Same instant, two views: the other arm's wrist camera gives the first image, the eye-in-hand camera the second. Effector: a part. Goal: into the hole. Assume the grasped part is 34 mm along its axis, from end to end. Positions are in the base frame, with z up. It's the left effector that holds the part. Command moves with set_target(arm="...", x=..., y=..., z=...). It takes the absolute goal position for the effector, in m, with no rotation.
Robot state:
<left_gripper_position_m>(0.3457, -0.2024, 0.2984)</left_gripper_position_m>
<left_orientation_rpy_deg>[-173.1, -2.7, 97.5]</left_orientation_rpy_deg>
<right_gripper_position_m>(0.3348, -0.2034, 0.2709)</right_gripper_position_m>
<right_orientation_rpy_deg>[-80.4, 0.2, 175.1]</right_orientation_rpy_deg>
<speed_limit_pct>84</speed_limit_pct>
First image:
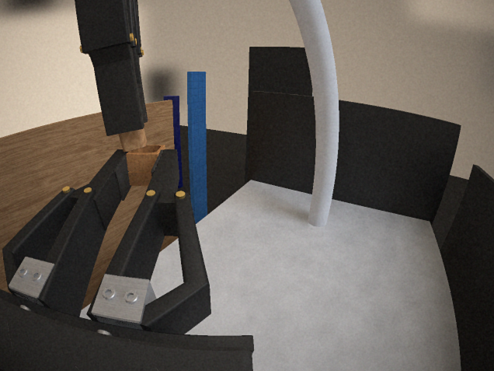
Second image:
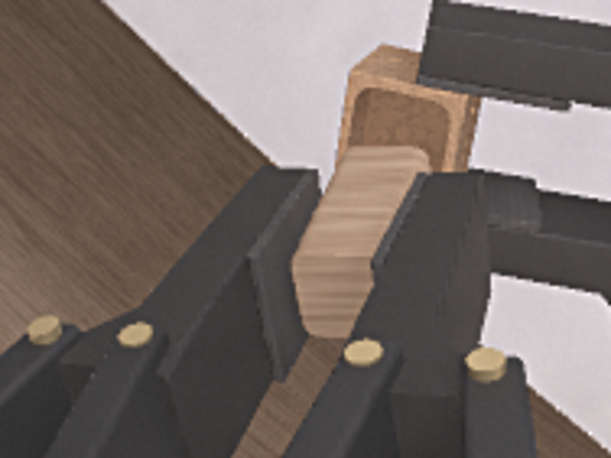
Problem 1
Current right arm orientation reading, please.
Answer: [-80.4, 0.2, 175.1]

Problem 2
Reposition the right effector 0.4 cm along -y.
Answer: set_target(arm="right", x=0.3348, y=-0.2074, z=0.2709)
